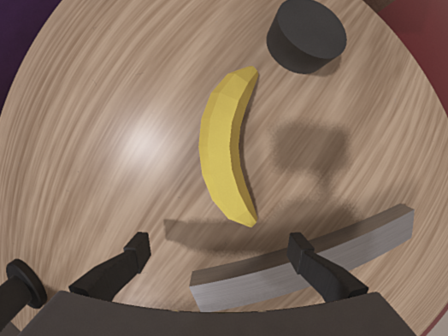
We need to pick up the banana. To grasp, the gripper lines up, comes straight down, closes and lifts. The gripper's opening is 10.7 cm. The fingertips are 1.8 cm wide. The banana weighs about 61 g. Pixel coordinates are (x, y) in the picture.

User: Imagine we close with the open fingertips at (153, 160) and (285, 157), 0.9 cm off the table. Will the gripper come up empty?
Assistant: No
